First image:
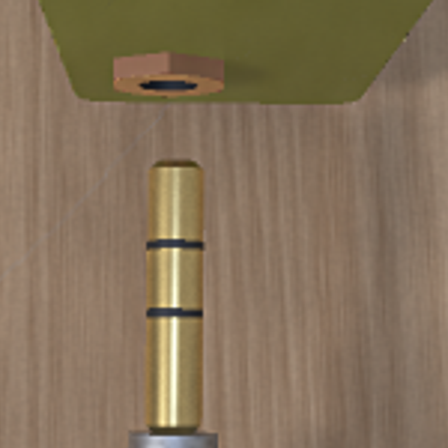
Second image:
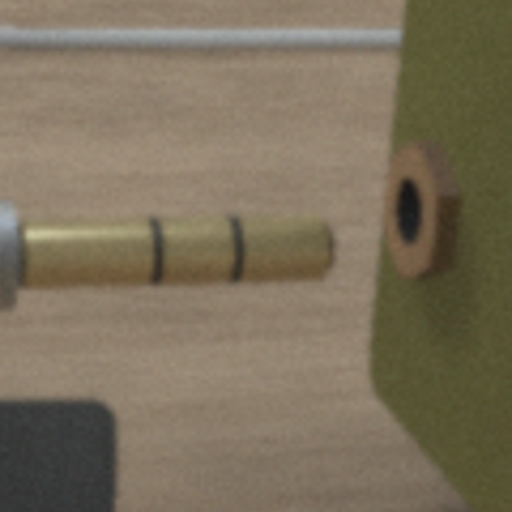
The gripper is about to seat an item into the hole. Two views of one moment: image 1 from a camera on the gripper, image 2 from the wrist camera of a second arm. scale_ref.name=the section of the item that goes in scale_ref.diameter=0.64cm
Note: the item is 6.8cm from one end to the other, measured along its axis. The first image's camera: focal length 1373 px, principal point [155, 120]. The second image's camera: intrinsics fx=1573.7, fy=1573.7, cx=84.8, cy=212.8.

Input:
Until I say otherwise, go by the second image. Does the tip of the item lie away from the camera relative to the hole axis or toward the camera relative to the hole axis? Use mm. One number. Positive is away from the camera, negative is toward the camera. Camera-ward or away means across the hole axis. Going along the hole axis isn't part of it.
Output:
0

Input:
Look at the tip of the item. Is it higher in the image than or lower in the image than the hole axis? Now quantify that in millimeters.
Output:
3 mm lower

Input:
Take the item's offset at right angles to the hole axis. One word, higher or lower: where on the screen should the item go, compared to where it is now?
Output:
higher

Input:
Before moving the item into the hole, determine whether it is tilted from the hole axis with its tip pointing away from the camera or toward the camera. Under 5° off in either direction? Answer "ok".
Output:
ok

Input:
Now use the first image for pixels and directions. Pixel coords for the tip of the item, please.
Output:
[176, 162]

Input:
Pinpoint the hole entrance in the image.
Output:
[168, 85]

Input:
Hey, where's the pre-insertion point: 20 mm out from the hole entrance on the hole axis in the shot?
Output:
[166, 264]

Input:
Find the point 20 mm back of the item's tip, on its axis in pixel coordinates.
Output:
[174, 341]

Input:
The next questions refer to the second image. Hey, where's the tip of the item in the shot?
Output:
[327, 247]

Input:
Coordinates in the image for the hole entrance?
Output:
[408, 211]

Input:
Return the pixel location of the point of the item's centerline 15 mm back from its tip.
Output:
[172, 251]

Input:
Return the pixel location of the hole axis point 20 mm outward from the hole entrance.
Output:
[205, 215]

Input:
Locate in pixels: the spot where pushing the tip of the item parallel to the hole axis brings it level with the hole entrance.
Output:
[409, 245]

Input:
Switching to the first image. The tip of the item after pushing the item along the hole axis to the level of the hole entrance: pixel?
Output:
[177, 90]

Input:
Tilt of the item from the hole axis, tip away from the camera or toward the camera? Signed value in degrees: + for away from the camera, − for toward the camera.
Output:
0
